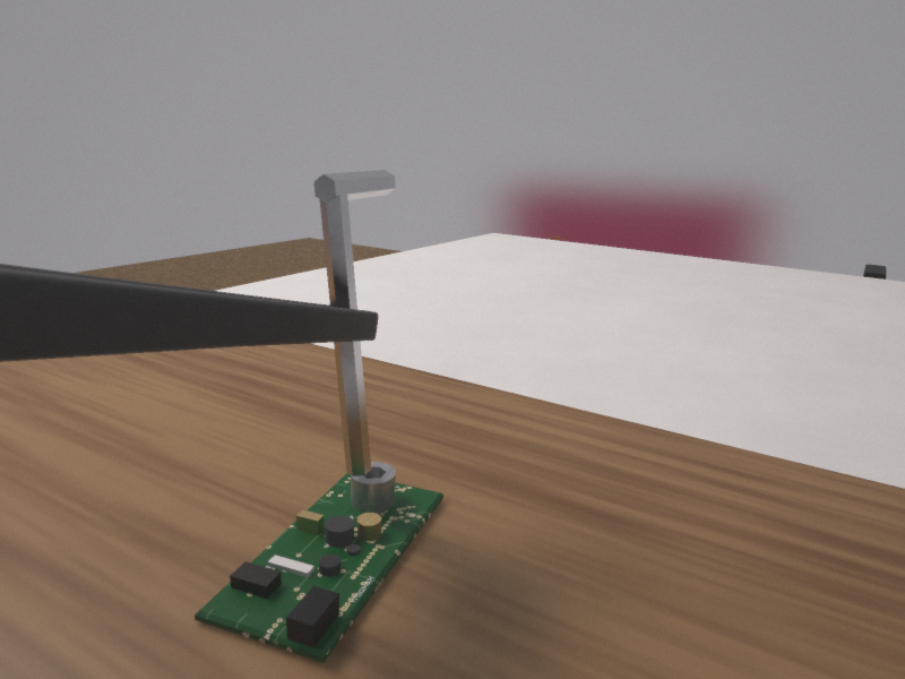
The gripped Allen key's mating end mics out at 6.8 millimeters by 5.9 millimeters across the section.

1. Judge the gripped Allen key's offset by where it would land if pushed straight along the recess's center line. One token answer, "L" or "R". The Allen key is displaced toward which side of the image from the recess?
L
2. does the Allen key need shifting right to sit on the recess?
yes
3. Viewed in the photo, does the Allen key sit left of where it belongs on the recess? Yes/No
Yes
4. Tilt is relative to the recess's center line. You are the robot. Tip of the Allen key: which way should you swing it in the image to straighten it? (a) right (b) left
b
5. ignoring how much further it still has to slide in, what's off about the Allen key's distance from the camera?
it's too close
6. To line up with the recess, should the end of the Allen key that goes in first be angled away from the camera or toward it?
away
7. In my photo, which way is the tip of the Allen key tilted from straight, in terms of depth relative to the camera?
Toward the camera
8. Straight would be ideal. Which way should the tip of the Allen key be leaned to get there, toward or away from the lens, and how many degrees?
Away from the lens, 2°
